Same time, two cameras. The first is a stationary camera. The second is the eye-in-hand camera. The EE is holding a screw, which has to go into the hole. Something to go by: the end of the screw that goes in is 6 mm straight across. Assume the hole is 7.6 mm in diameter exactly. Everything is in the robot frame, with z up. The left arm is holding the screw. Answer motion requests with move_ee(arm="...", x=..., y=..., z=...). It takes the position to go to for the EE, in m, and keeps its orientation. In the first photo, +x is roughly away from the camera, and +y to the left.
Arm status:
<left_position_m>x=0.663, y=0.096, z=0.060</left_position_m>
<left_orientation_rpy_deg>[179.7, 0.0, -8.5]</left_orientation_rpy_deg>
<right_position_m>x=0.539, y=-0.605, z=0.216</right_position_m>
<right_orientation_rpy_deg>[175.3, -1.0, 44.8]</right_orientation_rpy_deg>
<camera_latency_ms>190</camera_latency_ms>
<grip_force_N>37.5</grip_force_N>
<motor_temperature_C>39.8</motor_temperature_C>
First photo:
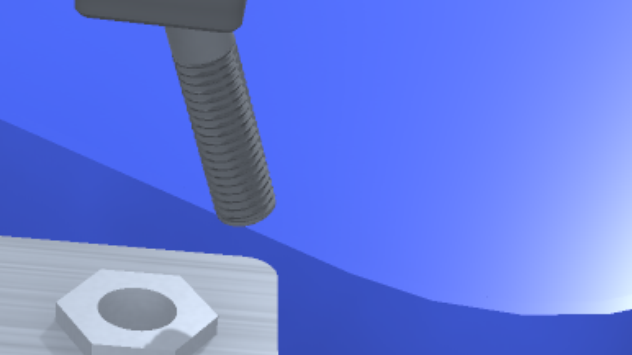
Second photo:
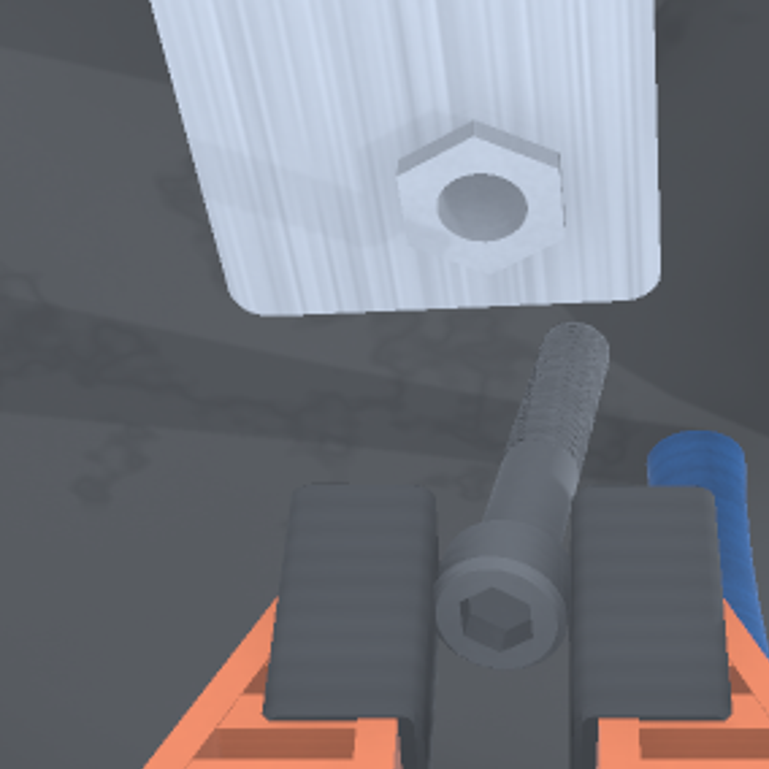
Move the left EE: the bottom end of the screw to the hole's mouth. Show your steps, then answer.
Now at x=0.663, y=0.096, z=0.060
Move by x=-0.006, y=0.010, z=-0.008
x: 0.663 - 0.006 = 0.657
y: 0.096 + 0.010 = 0.106
z: 0.060 - 0.008 = 0.052
Final answer: move_ee(arm="left", x=0.657, y=0.106, z=0.052)
